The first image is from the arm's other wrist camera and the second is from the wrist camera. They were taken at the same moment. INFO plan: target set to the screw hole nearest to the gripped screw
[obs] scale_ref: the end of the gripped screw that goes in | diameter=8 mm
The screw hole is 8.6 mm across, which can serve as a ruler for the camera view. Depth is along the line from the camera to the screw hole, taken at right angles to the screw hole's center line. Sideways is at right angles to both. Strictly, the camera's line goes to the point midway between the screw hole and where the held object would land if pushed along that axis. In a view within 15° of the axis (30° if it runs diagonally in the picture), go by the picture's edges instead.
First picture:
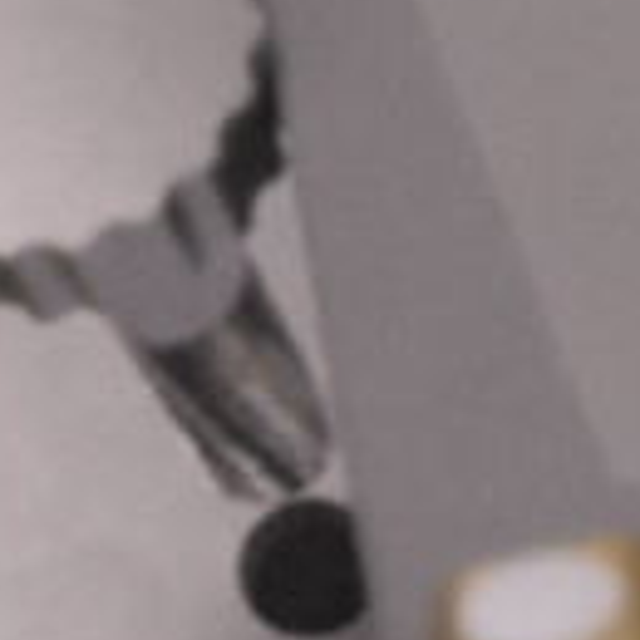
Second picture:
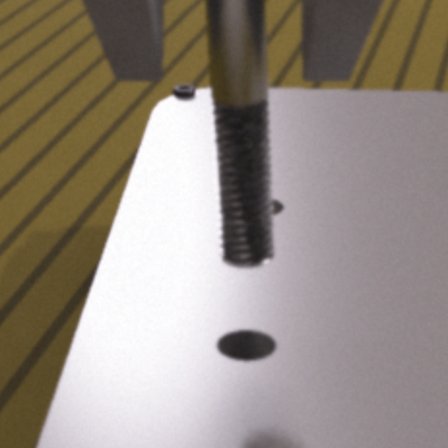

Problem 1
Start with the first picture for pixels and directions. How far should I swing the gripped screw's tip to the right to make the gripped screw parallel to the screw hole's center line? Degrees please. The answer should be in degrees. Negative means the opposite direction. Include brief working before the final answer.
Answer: Tip at (267, 440)
30 mm back along its center line: (139, 220)
If it were straight, that would be at (169, 212)
The difference has a component of 30.3 px to the left
At about 21.2 px/mm, that's 30.3 / 21.2 = 1.4 mm
Its upper end leans asin(1.4 / 30) = 3° that way, so its tip points to the right
=> -3
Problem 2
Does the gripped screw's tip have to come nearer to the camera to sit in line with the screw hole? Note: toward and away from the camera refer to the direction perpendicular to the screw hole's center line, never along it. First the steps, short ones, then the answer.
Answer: The first picture: tip at (267, 440), screw hole at (309, 567)
The second picture: tip at (247, 256), screw hole at (246, 345)
Let g be the gap along the axis, d the offset away from the first picture's camera, and s the offset to the right in the first picture
s ≈ 0.6 mm
In the first picture it looks 7.3 mm out along the axis: 0.35 g + 0.94 d = 7.3
In the second picture it looks 12.3 mm out along the axis: 0.86 g + 0.51 d + 0.1 s = 12.3
Solving: g = 12.4 mm, d = 3.2 mm
=> Yes
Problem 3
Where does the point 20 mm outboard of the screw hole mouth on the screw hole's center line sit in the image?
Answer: (256, 445)
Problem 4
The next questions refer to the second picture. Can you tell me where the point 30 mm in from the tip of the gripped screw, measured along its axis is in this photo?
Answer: (237, 52)
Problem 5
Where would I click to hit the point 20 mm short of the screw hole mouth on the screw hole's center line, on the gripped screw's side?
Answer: (247, 217)
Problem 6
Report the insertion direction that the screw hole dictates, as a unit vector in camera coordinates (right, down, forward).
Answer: [0.00, 0.92, 0.40]
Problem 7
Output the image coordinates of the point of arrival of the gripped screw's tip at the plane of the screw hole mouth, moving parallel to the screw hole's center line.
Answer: (246, 333)
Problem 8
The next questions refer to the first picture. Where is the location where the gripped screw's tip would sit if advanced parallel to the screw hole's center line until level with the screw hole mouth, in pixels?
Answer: (299, 515)
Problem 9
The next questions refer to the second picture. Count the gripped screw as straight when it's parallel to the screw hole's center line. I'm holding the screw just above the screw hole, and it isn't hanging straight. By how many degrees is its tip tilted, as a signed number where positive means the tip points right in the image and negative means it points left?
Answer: 3°
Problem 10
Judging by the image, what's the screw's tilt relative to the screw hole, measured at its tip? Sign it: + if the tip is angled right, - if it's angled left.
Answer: 3°
